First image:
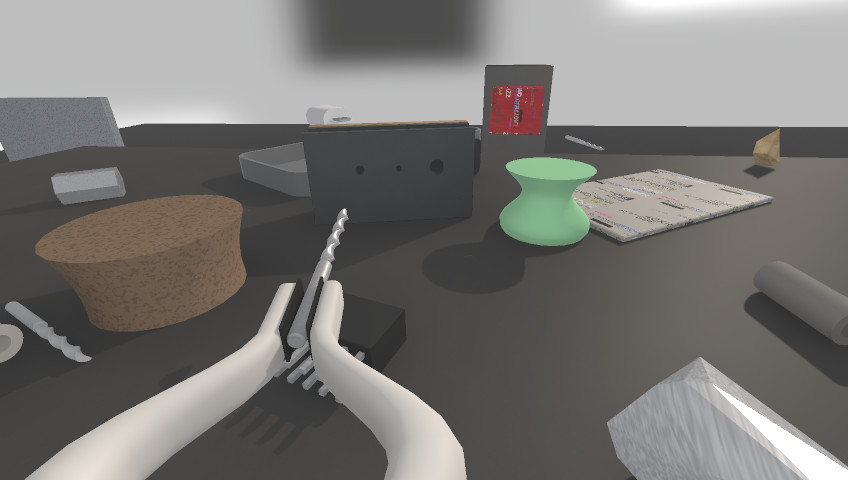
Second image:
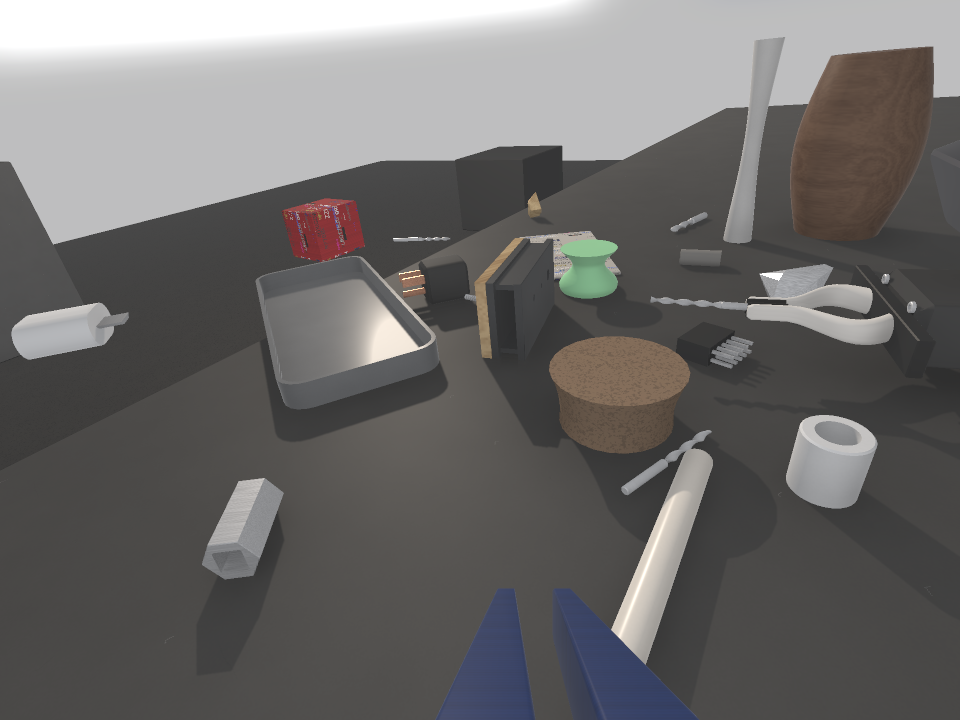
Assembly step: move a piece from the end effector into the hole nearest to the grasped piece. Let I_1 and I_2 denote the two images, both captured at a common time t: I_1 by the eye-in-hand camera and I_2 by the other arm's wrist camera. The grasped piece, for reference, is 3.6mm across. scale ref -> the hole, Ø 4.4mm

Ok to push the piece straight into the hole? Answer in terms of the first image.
No. Tilt the piece's back end 3° right, pivoting on its leading end. Move the piece 1 mm right and 2 mm toward the bottom of the picture. Then push it straight in.
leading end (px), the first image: (344, 213)
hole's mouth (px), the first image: (360, 170)
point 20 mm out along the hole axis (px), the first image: (357, 181)
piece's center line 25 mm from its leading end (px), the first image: (331, 247)
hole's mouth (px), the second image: (534, 297)
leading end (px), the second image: (650, 299)
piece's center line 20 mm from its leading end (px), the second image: (690, 302)
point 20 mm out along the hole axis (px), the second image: (568, 299)
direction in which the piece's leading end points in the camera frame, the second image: [-0.93, -0.12, 0.36]
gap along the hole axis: 65 mm
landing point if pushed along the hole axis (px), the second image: (533, 294)
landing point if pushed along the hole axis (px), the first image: (357, 165)
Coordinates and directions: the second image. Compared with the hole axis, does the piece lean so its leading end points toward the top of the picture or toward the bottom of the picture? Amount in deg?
2° up
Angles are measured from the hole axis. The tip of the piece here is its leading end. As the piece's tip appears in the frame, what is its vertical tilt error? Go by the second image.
Tip tilted up
